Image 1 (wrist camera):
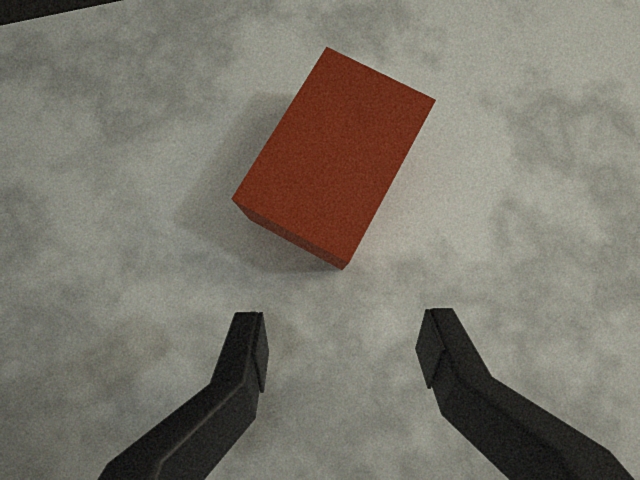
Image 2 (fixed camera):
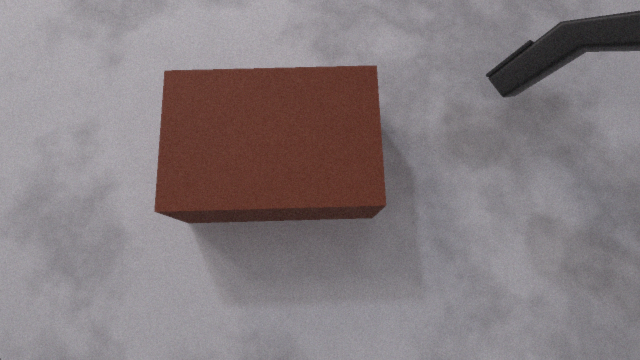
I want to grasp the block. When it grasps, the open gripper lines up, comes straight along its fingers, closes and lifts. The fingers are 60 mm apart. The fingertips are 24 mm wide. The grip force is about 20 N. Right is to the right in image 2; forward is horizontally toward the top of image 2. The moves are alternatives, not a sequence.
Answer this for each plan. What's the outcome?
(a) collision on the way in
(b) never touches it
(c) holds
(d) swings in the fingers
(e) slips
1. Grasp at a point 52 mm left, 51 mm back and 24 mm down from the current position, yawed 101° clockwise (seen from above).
a
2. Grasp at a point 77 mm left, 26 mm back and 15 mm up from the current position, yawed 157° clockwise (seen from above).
b
